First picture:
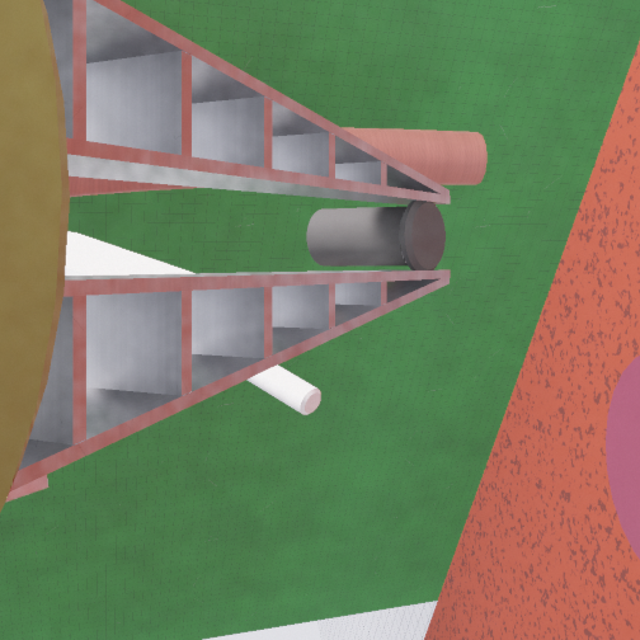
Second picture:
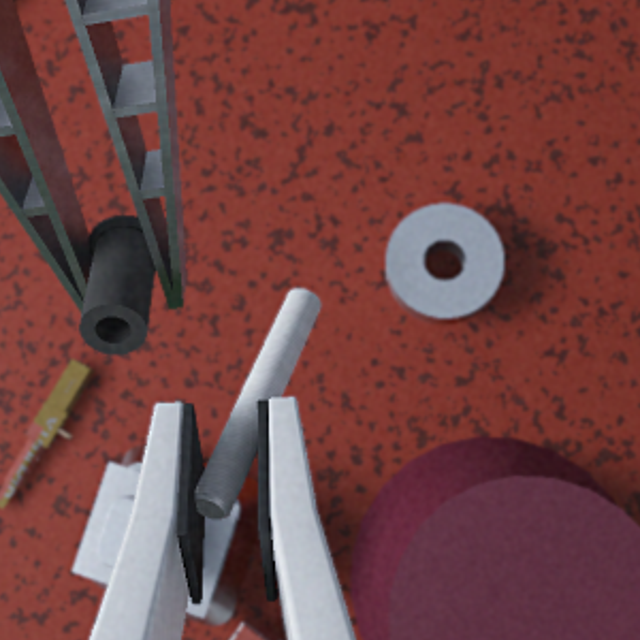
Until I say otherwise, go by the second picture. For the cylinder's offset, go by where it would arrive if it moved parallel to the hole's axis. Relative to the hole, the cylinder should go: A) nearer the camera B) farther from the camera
B

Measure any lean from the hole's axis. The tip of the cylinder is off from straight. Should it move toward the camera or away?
away

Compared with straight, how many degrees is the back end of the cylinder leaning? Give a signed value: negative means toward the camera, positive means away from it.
+9°

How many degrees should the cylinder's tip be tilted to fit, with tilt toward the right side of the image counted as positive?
-20°

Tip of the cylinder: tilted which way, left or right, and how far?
20° to the right

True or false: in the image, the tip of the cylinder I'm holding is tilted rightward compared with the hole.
True

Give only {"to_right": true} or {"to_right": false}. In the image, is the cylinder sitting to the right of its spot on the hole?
{"to_right": true}

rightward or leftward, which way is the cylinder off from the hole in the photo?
rightward

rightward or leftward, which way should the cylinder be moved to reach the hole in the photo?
leftward
